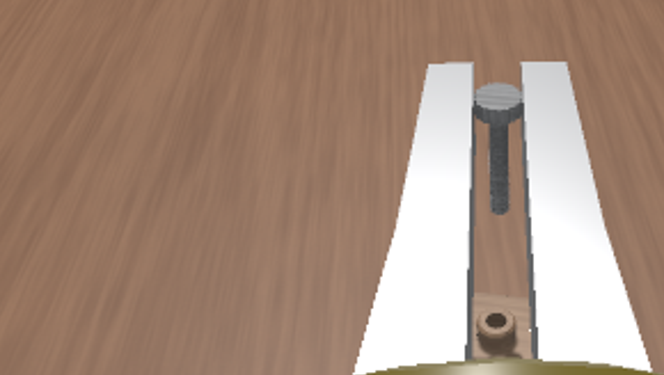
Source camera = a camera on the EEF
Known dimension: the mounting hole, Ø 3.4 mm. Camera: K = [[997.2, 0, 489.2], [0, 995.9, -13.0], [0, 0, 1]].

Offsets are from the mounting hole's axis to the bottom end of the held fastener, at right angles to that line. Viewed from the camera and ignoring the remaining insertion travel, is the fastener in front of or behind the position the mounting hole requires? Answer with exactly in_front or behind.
behind
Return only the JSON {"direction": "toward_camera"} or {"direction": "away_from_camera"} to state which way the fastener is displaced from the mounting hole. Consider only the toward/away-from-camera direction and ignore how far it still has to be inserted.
{"direction": "away_from_camera"}
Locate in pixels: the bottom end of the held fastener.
(499, 209)
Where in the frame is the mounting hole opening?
(496, 320)
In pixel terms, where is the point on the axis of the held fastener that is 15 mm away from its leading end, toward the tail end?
(498, 129)
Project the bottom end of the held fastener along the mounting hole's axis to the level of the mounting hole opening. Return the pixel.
(501, 294)
